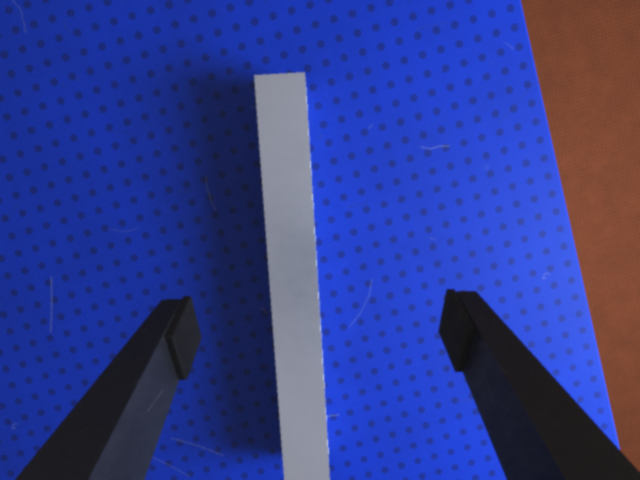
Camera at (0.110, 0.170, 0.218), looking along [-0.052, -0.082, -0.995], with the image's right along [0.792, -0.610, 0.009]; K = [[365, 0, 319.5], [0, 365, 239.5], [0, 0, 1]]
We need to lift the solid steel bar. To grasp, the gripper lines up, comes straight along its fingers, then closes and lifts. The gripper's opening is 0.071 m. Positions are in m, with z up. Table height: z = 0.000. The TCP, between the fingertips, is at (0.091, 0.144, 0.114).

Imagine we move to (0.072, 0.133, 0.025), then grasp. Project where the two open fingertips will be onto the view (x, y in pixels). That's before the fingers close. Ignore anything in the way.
(236, 303) and (368, 300)

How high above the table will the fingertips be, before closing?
0.025 m

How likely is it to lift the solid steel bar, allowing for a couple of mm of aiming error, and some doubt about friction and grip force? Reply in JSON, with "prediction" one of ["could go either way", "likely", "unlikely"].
{"prediction": "could go either way"}

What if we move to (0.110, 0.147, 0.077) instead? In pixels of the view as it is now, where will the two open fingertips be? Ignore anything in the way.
(261, 255) and (443, 250)

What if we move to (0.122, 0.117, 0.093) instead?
(334, 307) and (536, 301)
